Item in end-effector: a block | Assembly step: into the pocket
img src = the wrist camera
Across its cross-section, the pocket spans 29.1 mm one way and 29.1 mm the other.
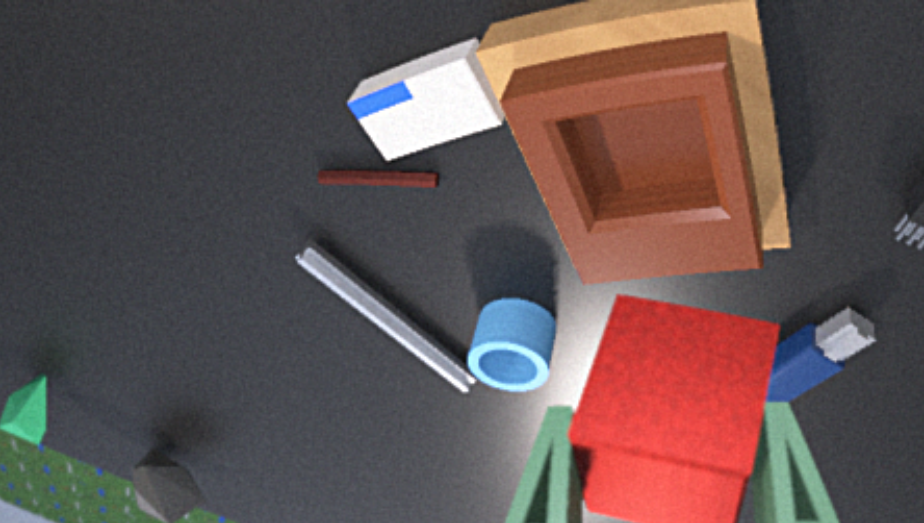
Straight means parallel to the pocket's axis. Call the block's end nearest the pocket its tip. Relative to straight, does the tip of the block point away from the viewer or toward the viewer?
toward
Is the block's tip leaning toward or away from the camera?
It's leaning toward the camera.
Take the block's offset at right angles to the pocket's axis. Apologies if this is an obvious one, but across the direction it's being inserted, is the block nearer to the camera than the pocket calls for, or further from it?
nearer
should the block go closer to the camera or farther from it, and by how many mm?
farther from the camera, 15 mm
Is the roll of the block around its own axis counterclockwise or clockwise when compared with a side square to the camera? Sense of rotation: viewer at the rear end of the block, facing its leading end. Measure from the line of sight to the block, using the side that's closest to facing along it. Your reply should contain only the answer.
counterclockwise
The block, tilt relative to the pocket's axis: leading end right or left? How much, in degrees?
9° right
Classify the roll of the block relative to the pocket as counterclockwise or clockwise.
clockwise
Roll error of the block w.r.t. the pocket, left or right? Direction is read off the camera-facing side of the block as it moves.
right
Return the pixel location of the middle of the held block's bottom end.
(695, 353)
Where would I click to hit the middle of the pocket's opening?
(640, 169)
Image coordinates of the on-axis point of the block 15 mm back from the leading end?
(671, 443)
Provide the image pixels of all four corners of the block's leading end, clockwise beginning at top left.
(623, 294), (774, 323), (757, 404), (630, 378)
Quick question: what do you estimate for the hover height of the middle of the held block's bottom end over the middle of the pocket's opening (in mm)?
60
